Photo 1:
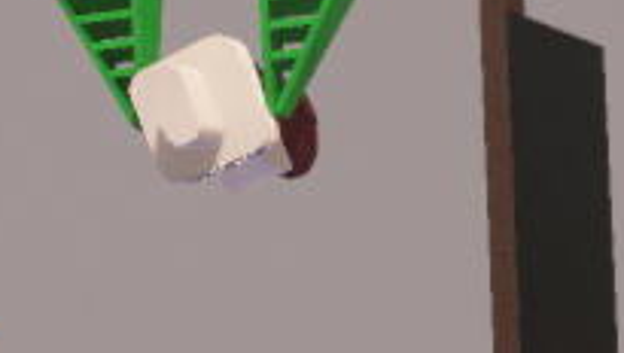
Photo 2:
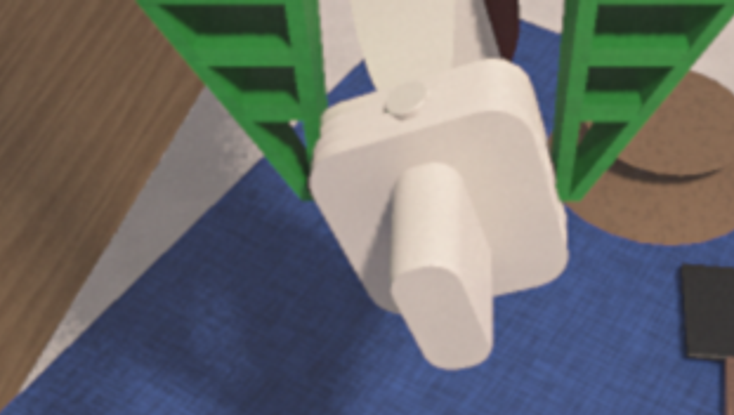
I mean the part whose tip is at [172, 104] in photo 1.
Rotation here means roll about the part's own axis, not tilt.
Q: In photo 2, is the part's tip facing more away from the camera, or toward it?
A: toward
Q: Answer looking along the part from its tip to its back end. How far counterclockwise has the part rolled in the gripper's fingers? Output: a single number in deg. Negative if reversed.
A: 19
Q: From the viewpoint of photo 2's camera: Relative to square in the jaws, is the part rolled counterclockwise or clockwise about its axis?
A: counterclockwise
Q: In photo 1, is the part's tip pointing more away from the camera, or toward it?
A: toward
